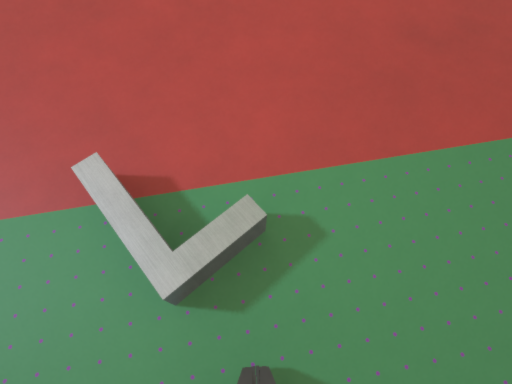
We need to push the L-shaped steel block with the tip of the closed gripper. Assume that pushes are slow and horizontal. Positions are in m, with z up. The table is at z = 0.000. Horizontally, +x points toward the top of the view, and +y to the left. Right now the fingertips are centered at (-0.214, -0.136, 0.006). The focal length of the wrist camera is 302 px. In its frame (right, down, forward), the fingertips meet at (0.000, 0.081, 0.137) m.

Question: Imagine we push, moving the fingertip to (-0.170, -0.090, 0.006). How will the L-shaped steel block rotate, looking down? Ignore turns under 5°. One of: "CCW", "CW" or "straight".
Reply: CW

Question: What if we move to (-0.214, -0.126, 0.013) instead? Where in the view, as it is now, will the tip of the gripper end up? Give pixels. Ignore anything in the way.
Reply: (232, 372)

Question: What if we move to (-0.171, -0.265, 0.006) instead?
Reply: (505, 274)
